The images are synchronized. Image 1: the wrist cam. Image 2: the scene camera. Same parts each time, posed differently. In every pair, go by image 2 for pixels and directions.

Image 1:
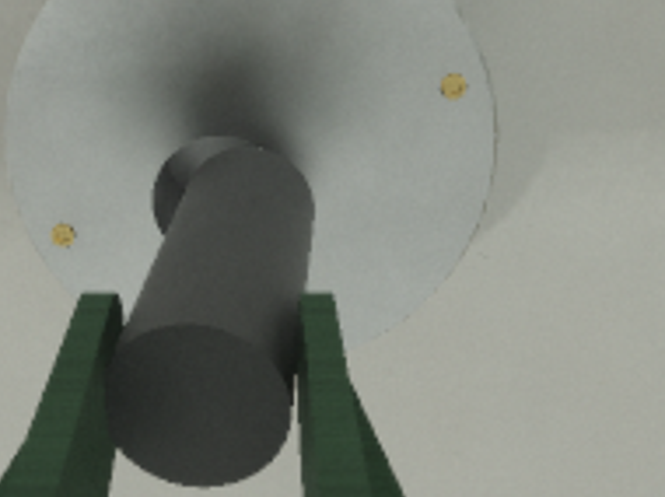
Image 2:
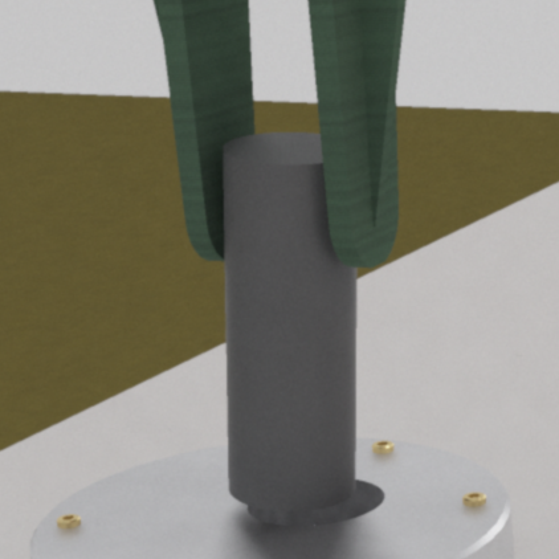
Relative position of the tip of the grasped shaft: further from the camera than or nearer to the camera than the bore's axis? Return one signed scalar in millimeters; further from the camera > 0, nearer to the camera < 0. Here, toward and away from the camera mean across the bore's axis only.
3
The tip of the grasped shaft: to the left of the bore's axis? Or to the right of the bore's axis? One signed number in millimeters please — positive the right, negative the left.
-5
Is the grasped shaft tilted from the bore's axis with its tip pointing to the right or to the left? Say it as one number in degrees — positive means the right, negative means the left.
-5
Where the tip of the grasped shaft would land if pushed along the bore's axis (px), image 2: x=293, y=498

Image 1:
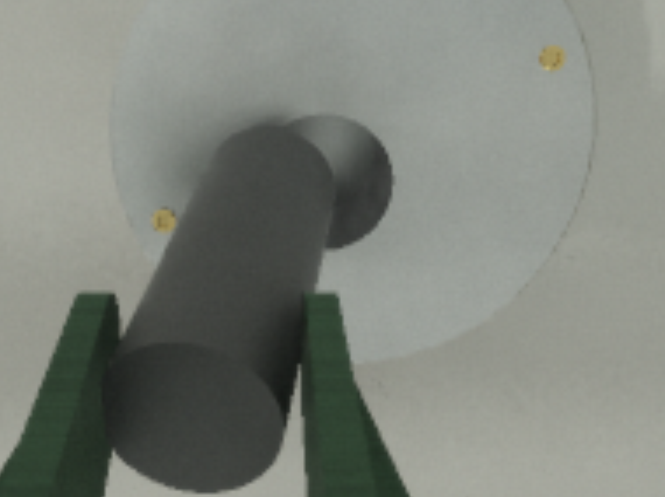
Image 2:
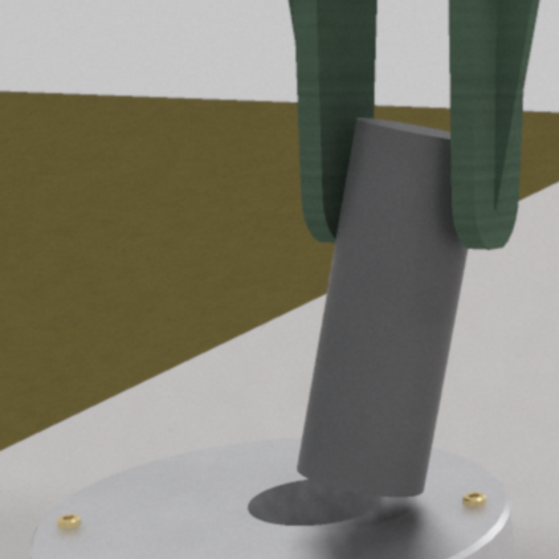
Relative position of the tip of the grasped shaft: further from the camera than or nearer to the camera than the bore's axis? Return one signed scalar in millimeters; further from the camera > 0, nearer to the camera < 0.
-6
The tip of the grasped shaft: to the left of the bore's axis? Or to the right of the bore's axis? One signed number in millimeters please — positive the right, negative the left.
10
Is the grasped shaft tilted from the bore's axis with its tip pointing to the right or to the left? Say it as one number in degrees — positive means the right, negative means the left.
-15
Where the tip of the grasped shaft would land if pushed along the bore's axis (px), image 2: x=362, y=506

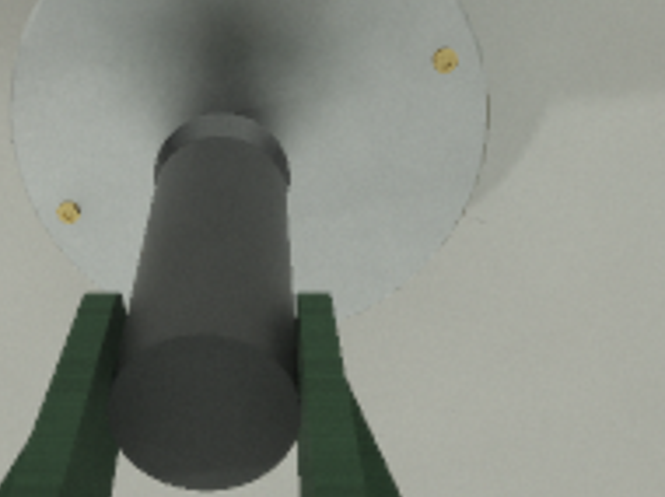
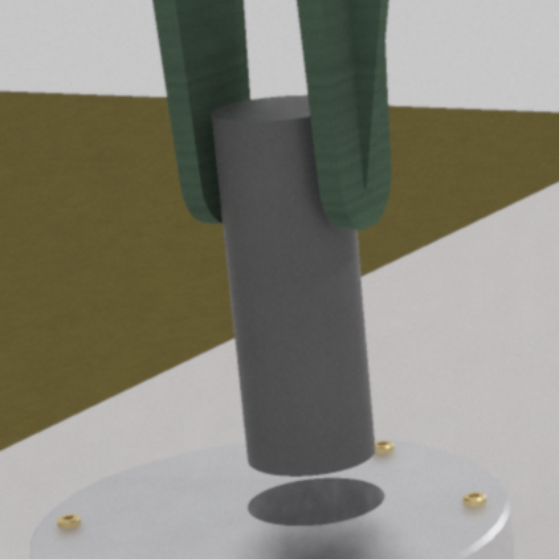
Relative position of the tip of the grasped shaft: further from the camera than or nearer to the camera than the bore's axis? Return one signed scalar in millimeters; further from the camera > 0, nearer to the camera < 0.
0
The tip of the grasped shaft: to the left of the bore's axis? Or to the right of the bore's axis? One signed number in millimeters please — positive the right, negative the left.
0
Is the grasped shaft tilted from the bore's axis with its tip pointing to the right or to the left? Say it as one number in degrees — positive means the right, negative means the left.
0
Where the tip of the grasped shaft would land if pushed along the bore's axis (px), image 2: x=316, y=501

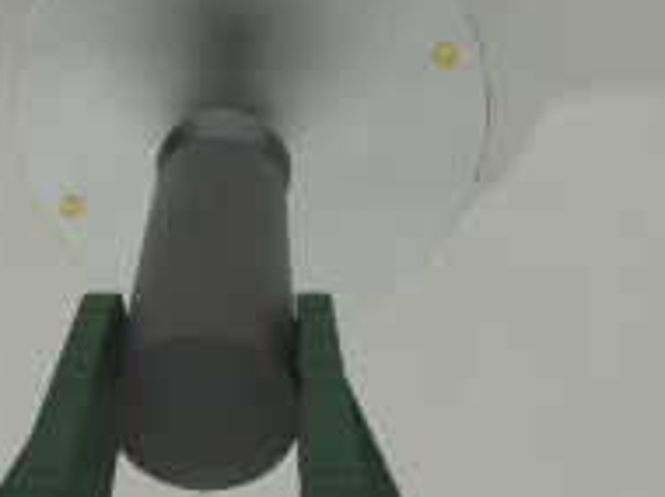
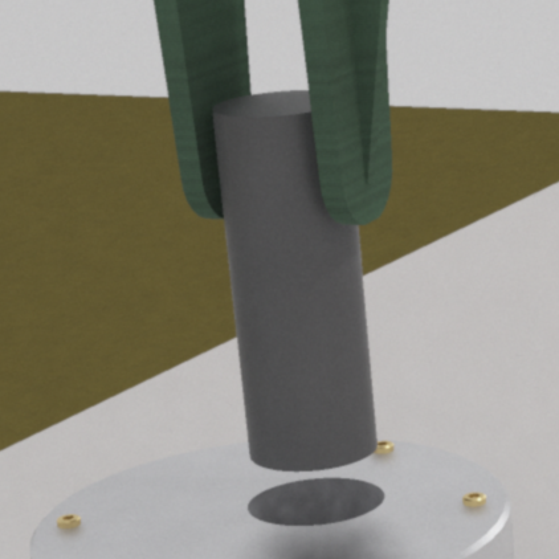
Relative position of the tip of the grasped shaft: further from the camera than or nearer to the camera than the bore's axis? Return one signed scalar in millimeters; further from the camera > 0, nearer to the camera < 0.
0
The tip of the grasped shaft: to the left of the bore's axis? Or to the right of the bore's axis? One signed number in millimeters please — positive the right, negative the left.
1
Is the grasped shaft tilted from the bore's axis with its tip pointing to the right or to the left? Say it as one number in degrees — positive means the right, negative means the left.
0
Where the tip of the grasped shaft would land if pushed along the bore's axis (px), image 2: x=318, y=500

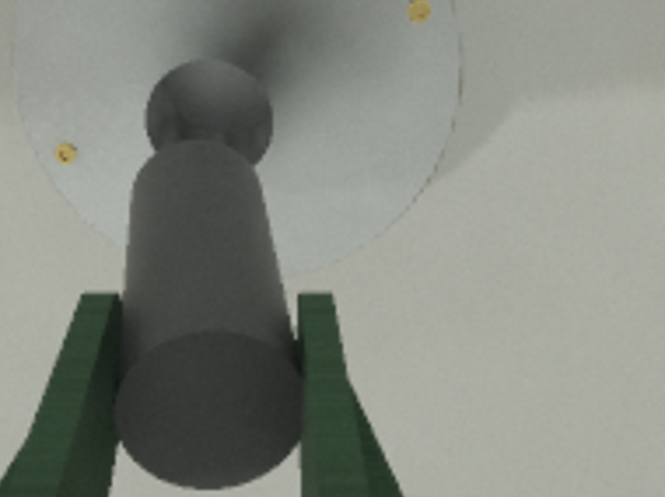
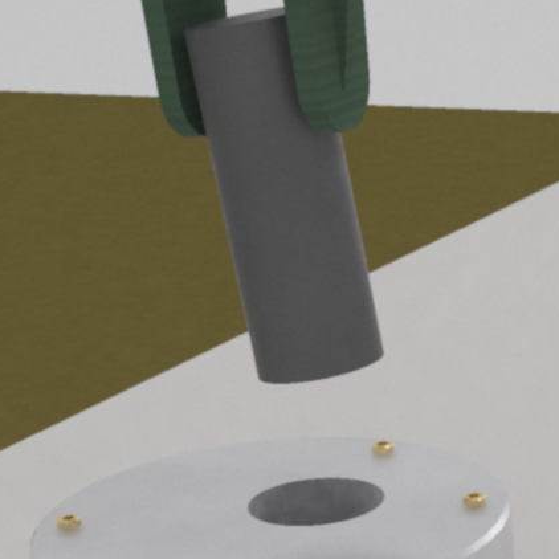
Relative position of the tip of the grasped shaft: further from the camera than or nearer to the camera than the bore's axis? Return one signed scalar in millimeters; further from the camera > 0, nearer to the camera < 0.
6
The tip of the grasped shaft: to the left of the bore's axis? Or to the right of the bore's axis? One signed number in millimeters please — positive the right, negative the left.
4
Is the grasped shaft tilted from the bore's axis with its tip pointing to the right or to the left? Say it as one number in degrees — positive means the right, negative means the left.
6
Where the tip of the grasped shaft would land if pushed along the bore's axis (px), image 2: x=332, y=489

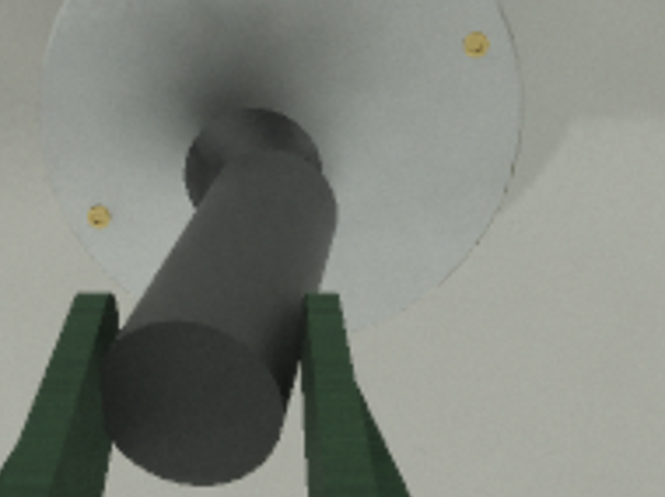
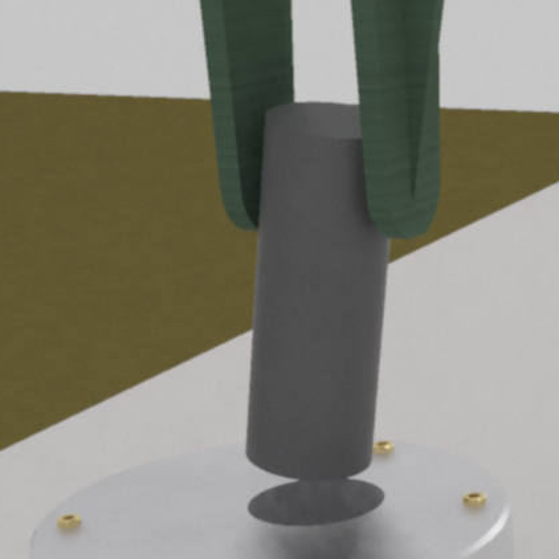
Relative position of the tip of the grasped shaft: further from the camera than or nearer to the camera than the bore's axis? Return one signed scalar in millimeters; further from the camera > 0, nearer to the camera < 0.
6
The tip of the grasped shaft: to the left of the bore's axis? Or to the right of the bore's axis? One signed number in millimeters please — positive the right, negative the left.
-1
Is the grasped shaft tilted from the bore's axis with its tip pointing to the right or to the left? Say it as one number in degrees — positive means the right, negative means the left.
-9
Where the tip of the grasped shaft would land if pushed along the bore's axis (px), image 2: x=312, y=491
